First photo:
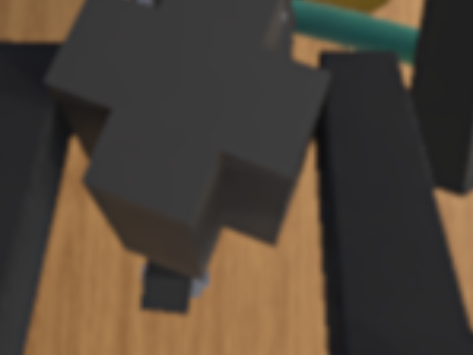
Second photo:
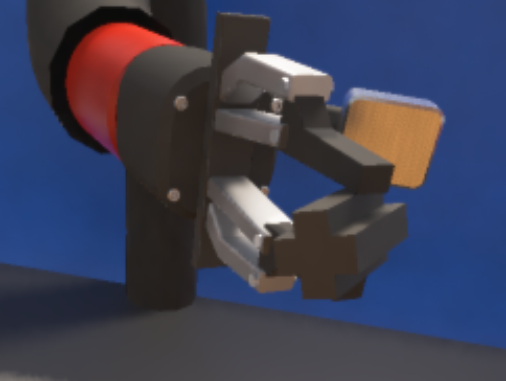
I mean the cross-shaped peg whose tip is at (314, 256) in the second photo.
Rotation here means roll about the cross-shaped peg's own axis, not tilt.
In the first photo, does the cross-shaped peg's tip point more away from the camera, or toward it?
Away
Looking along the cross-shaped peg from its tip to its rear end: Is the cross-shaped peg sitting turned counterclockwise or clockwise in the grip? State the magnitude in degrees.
19.7 deg counterclockwise
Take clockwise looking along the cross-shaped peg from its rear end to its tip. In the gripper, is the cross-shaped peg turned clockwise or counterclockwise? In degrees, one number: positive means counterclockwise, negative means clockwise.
-19.7
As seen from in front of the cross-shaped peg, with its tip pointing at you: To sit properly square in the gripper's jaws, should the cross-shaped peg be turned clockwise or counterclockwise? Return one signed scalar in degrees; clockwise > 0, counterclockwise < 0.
19.7
